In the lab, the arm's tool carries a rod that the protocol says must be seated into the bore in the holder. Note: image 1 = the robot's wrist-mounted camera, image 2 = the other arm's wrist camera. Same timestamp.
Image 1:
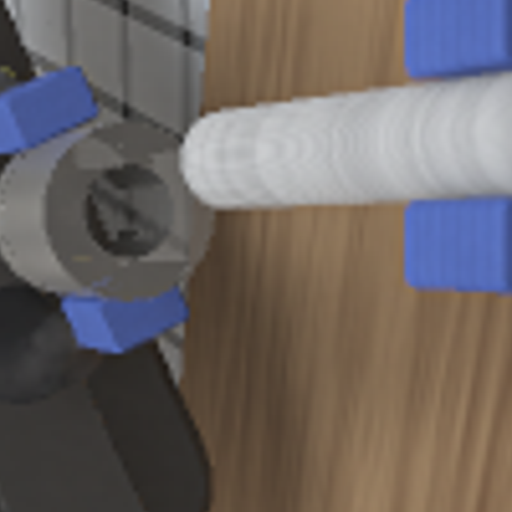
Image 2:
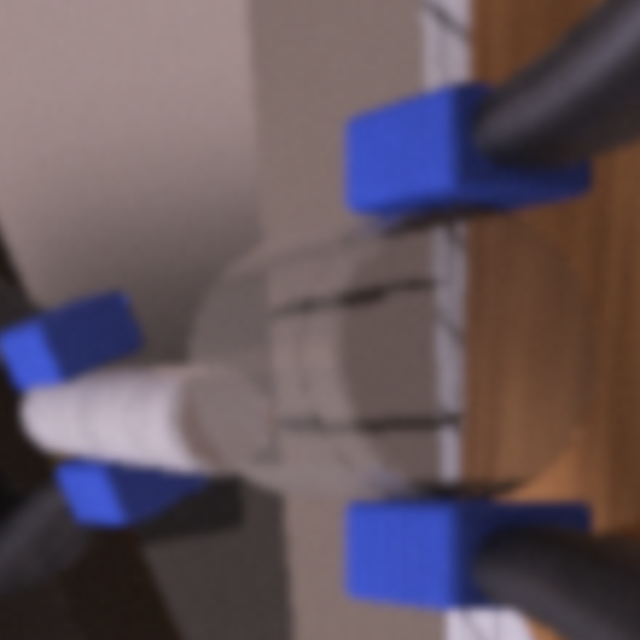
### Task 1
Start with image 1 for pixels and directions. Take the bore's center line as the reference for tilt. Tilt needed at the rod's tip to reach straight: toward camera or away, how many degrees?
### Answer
Away, 5°
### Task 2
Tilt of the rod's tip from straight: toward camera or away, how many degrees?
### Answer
Toward, 5°
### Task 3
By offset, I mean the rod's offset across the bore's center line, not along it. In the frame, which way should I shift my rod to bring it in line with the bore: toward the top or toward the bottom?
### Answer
bottom
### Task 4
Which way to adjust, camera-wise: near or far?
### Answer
Near.
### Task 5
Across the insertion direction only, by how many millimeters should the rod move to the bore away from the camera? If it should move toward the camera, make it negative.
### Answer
-2.0 mm
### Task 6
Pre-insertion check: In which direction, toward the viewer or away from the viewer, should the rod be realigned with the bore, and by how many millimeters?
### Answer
Toward the viewer, 2.0 mm
